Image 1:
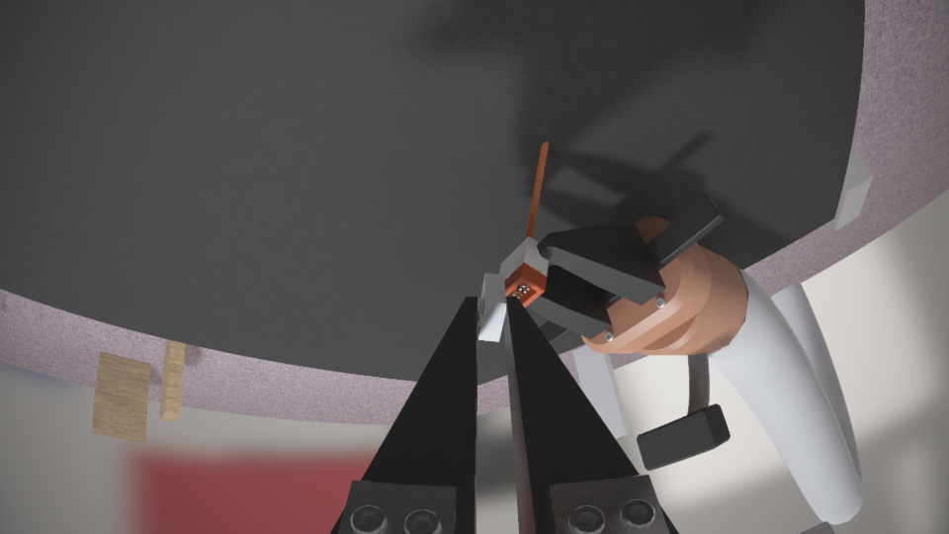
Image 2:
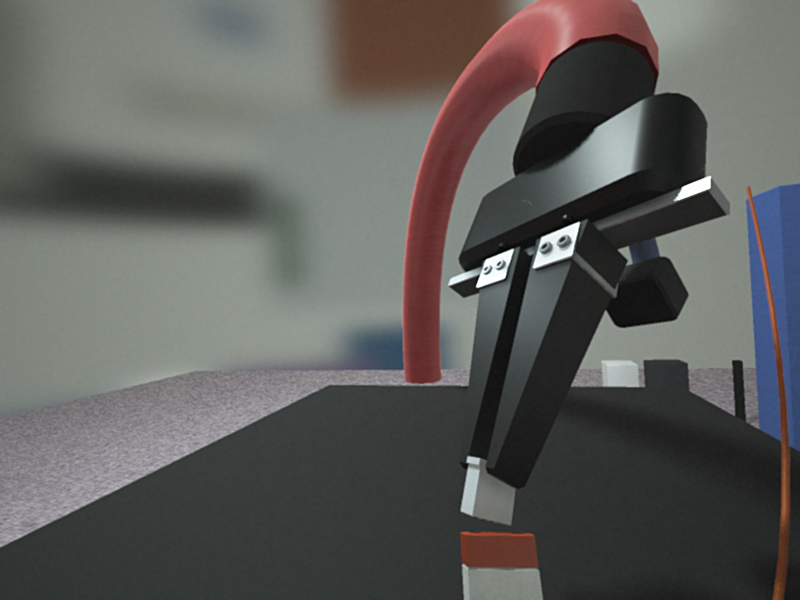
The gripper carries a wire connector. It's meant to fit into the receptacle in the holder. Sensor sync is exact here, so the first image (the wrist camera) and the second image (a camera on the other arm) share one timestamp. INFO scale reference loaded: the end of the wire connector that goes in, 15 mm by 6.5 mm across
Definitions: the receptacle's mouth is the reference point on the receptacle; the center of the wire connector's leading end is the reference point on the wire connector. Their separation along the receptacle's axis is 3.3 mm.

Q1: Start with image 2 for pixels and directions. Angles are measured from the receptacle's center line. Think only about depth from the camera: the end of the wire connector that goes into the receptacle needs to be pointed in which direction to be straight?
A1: Toward the camera
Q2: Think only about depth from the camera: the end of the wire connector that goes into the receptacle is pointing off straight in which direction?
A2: Away from the camera
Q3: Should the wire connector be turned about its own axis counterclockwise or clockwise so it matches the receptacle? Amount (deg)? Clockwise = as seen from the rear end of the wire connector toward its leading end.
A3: 25.6° clockwise
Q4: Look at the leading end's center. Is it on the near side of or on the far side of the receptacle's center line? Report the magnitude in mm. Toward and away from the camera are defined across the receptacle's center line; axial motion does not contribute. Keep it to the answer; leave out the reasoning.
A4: 10.2 mm to the far side
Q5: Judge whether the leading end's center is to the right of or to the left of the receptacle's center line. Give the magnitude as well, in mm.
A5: 2.7 mm left
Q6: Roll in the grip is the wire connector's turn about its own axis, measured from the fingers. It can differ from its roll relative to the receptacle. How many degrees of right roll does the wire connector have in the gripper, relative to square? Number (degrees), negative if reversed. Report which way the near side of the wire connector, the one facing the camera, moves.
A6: -7.9
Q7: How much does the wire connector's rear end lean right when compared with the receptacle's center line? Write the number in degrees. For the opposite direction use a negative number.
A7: 14.5
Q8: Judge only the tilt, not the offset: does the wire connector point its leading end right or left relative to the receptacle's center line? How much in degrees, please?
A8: 14.5° left
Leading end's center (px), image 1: [491, 290]
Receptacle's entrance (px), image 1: [517, 297]
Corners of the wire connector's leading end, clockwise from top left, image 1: [485, 272], [503, 274], [496, 307], [479, 306]
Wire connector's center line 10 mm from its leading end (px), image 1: [491, 308]
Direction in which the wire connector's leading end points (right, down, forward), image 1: [0.01, -0.55, 0.83]
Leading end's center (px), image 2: [485, 519]
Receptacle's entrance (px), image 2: [495, 532]
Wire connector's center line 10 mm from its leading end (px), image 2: [490, 485]
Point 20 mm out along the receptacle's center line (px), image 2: [489, 459]
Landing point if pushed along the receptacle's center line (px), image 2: [486, 531]
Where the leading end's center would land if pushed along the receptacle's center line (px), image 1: [492, 284]
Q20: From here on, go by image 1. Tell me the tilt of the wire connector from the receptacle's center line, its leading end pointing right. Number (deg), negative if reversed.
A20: -10.7
